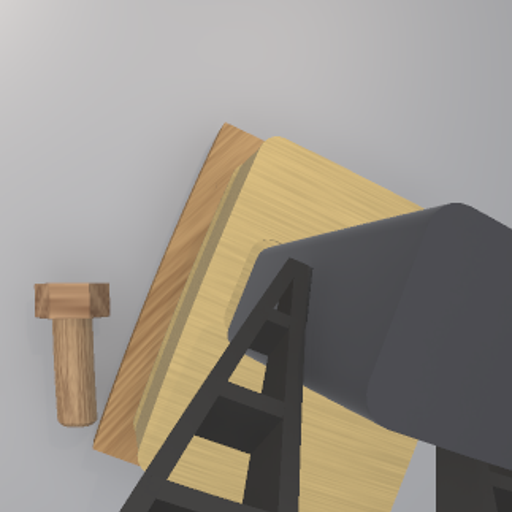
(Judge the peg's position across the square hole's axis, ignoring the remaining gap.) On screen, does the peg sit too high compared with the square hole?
No

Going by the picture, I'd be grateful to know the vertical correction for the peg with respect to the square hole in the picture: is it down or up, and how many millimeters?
Up, 3.1 mm

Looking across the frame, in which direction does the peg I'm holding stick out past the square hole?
To the left.

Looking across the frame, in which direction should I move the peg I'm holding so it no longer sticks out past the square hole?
To the right.

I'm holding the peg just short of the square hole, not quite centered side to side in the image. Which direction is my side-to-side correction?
Rightward.
